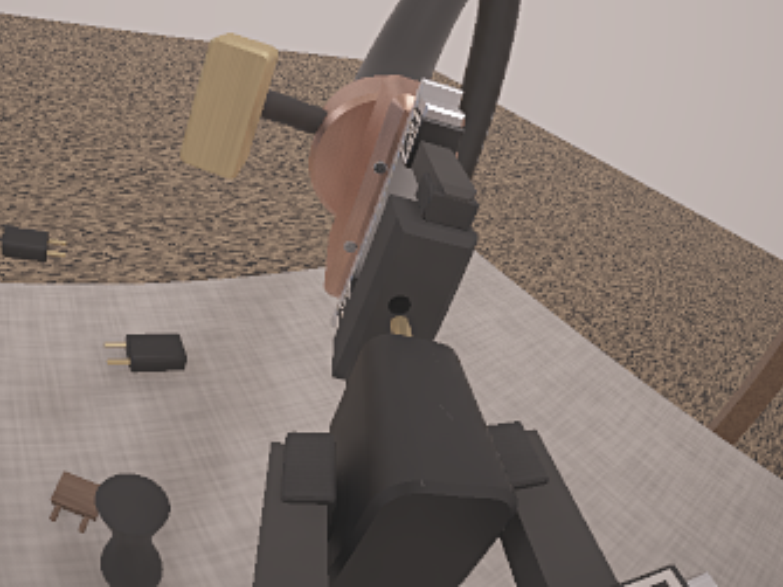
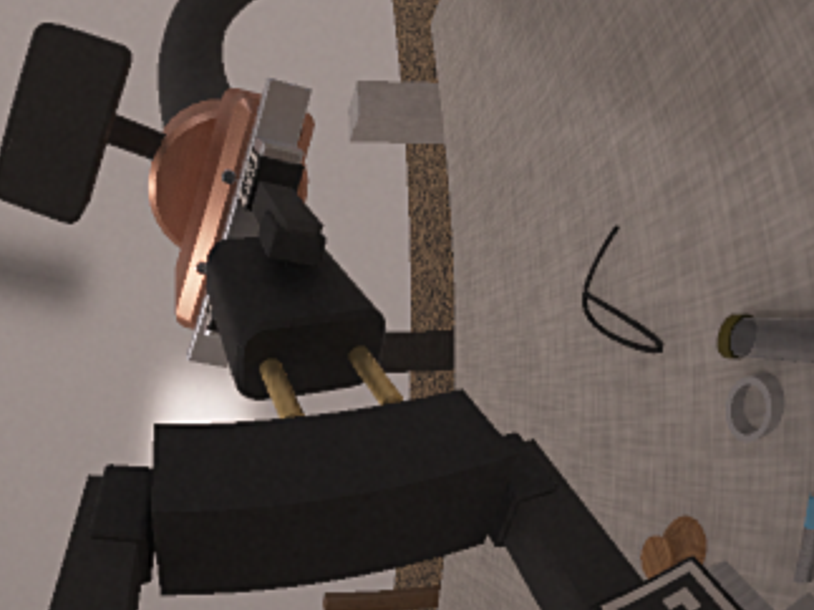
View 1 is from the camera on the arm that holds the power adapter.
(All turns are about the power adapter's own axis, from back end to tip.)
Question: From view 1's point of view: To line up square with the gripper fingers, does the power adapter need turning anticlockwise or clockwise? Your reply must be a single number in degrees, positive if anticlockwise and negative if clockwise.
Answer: +15
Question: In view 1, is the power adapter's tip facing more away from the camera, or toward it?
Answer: Away
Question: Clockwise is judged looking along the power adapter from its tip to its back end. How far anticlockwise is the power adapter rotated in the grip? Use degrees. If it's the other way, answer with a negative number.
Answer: +15
